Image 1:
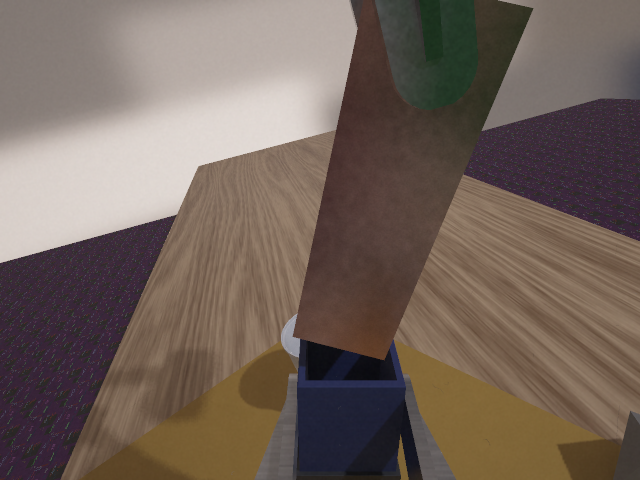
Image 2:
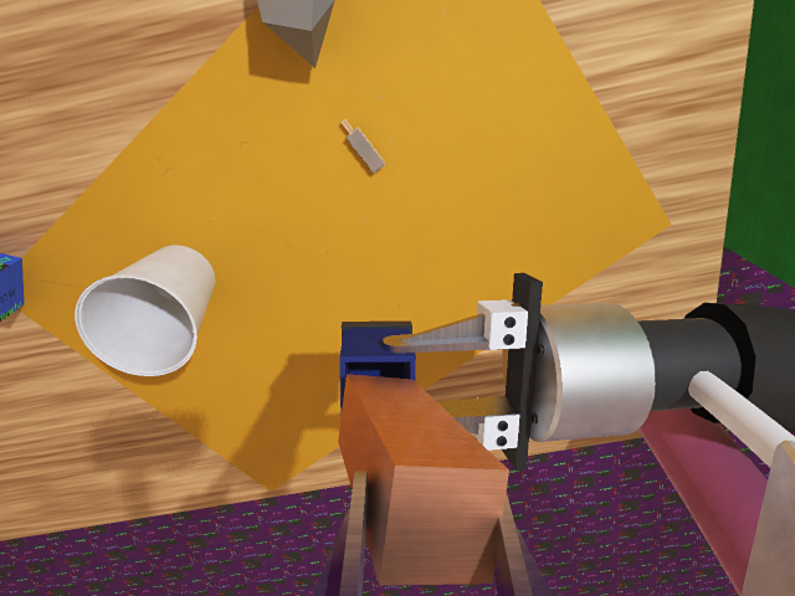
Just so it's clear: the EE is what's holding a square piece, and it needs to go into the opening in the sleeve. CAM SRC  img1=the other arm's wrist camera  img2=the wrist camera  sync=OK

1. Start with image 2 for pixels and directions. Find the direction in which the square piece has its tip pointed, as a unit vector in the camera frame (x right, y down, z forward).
[-0.22, -0.07, 0.97]
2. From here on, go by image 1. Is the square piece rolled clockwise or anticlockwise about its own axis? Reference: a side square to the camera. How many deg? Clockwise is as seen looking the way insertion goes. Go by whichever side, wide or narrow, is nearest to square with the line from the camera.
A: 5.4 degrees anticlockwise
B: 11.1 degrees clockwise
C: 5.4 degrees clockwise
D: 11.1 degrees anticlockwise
A
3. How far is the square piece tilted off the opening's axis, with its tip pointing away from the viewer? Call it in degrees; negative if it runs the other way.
9.0
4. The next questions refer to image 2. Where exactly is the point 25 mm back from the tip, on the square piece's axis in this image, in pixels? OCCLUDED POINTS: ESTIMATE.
(388, 430)
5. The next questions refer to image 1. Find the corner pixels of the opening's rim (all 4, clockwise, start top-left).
(307, 324), (383, 324), (397, 380), (304, 380)
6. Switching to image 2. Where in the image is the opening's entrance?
(377, 391)
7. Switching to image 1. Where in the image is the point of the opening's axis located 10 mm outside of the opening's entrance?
(348, 325)
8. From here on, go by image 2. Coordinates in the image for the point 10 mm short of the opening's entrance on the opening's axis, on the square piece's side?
(378, 402)
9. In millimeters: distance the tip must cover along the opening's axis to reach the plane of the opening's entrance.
13 mm
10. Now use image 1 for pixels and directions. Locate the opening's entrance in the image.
(348, 349)
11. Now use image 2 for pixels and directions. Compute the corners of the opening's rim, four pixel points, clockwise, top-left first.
(344, 362), (410, 361), (409, 420), (346, 421)
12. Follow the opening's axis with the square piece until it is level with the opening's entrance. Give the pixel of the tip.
(375, 395)
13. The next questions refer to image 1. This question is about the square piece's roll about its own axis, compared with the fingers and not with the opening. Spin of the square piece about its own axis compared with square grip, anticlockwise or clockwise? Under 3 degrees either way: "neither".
clockwise
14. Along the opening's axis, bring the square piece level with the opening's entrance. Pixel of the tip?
(342, 347)
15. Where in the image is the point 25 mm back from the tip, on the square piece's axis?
(362, 254)
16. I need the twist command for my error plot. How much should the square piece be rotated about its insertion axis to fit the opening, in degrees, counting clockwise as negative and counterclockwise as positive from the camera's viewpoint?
8.5°
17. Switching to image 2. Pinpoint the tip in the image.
(376, 410)
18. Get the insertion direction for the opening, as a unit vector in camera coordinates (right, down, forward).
[-0.05, -0.26, 0.96]
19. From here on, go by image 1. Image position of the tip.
(343, 315)
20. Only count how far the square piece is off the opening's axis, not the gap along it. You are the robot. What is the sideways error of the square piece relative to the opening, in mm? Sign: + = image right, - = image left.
-2 mm
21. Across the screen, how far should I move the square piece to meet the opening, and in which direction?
2 mm to the right
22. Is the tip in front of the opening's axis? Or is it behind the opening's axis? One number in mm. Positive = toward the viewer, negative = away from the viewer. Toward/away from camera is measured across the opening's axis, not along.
-1
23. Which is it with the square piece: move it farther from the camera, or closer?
Move it closer to the camera, 1 mm.
